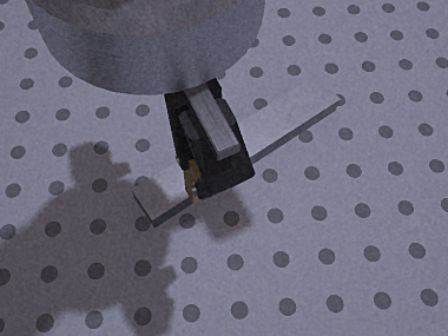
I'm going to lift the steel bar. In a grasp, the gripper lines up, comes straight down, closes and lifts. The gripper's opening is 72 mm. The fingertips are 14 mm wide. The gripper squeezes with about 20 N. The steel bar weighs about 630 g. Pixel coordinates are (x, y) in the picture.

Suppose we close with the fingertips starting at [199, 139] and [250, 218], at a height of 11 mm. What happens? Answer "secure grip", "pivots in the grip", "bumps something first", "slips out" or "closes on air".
pivots in the grip
